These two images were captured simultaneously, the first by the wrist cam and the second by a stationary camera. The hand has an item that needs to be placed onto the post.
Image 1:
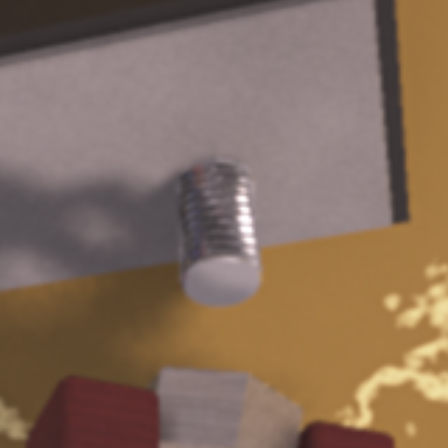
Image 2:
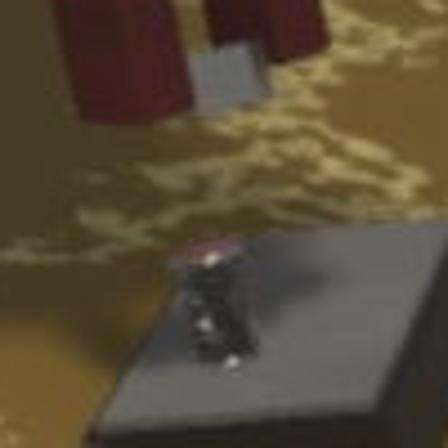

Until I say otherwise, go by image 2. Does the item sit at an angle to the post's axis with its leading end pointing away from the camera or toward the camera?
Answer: toward
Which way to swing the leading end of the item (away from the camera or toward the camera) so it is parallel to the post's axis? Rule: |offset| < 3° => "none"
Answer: away
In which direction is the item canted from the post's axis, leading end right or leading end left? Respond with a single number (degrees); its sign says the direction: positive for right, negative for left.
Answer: 3
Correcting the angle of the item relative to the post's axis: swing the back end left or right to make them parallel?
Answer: right
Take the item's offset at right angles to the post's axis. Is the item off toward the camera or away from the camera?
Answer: toward the camera
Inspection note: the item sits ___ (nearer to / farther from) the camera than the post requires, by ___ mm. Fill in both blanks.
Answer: Nearer to, 1.1 mm
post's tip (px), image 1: (221, 284)
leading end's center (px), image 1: (219, 400)
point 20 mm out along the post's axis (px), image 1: (230, 425)
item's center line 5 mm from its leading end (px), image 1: (212, 442)
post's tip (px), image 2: (206, 249)
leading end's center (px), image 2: (215, 113)
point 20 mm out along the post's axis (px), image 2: (178, 116)
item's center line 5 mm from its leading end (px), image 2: (206, 78)
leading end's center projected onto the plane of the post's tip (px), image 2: (243, 245)
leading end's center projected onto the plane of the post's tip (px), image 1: (211, 257)
